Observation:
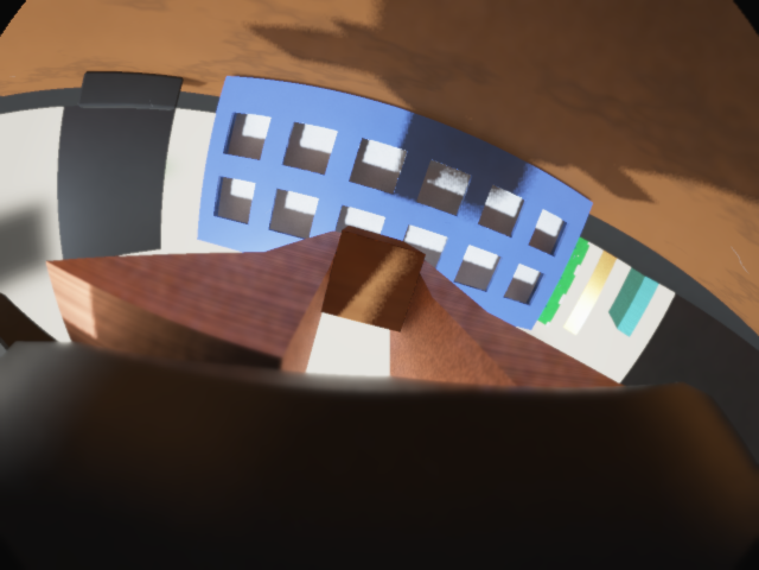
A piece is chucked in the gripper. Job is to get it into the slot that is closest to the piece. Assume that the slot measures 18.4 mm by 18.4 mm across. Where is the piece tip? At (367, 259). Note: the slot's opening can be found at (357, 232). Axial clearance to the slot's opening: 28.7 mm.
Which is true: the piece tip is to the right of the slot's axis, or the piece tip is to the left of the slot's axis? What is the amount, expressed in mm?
4.9 mm right

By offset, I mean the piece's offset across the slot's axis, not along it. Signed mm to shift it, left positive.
4.9 mm

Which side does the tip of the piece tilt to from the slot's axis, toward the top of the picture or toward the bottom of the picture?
down

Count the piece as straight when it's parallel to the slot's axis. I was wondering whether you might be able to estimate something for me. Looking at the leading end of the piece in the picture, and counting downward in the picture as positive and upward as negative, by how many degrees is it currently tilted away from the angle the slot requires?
+11°

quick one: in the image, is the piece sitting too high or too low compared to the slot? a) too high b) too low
b

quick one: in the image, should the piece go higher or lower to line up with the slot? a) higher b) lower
a

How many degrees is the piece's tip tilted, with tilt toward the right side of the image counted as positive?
-3°

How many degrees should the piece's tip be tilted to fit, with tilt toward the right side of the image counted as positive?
3°

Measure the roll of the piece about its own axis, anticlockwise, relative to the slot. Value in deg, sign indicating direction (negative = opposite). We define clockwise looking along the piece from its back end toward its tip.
0
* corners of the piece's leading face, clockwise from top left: (348, 225), (402, 240), (386, 291), (334, 277)
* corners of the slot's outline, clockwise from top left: (341, 204), (385, 217), (372, 258), (330, 246)
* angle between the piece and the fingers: 15 degrees
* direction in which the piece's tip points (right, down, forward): [-0.07, -0.24, 0.97]
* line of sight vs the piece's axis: 9 degrees
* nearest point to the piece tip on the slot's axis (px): (352, 254)
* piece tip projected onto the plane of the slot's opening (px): (369, 235)
